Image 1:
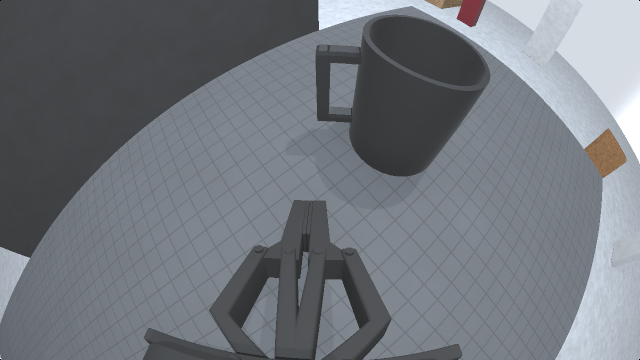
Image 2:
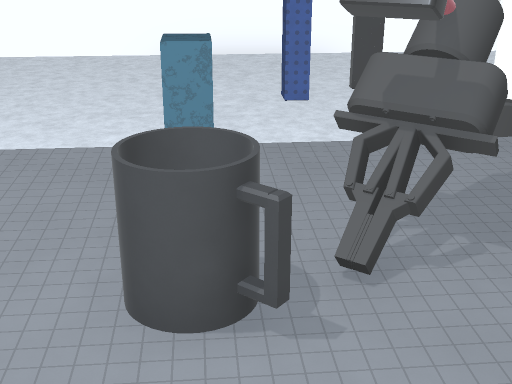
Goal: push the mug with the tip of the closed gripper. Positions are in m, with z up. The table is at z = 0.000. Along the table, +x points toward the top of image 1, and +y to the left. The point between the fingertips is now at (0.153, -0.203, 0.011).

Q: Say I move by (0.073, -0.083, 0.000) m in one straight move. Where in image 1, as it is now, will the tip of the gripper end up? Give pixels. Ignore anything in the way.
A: (405, 128)

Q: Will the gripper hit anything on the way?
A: Yes.
